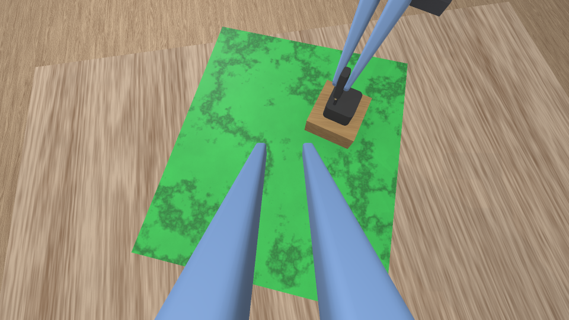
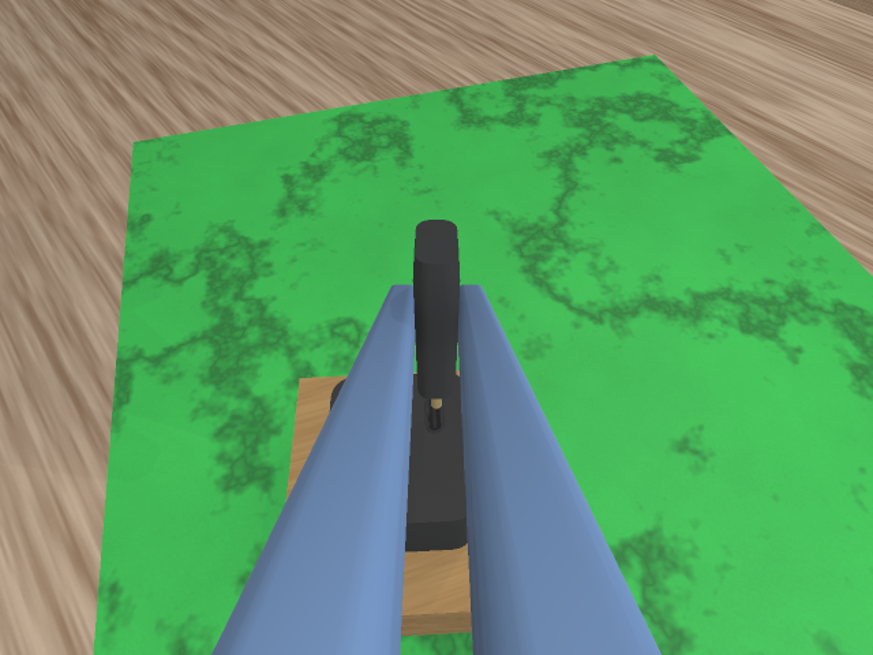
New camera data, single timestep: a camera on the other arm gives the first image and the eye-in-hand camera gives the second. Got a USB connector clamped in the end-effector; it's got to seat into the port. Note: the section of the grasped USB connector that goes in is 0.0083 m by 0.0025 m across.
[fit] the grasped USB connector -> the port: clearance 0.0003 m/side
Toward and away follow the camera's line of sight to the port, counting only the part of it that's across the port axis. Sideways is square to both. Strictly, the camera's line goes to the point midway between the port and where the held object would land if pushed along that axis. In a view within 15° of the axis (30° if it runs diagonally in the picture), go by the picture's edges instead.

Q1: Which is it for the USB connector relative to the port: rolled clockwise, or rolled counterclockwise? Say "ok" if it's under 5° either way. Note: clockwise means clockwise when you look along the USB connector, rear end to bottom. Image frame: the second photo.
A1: ok
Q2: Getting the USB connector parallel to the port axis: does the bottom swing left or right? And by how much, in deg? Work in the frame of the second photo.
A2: Right, 1°
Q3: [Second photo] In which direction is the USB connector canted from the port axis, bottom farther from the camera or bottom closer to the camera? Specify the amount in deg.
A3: Closer, 4°
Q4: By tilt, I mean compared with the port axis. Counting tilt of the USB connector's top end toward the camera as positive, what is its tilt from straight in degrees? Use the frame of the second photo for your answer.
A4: -4°
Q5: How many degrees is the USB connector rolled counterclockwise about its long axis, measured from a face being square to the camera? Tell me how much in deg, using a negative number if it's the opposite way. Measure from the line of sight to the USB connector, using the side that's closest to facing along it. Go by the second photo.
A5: 0
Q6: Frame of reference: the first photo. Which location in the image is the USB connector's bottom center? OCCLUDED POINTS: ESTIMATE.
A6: x=336, y=97
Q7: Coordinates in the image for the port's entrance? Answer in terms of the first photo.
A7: x=335, y=101
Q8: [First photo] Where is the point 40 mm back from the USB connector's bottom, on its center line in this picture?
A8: x=344, y=76
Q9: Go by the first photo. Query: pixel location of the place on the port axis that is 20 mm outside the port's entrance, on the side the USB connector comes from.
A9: x=339, y=92
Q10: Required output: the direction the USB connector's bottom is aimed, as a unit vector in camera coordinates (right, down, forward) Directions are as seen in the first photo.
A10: [0.04, 0.24, 0.97]
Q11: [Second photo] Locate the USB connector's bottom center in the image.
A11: x=436, y=394
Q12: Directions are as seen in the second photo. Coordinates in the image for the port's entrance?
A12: x=434, y=414
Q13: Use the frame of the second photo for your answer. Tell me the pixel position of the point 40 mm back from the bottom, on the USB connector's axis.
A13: x=436, y=269
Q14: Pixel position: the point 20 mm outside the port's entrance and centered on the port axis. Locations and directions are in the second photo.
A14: x=432, y=370
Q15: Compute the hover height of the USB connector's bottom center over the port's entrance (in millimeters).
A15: 10 mm
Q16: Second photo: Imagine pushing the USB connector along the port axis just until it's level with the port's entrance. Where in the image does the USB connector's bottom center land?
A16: x=437, y=413
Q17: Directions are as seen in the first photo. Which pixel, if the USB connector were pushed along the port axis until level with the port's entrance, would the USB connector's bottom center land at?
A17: x=334, y=101
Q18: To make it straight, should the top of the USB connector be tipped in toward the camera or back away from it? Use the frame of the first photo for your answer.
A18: It should be tipped 4 degrees back away from the camera.
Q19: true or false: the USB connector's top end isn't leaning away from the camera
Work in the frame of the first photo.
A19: true
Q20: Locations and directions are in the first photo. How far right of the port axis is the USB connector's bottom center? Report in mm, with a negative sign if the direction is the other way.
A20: -1
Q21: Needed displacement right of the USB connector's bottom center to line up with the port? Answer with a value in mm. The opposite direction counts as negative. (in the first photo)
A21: 1
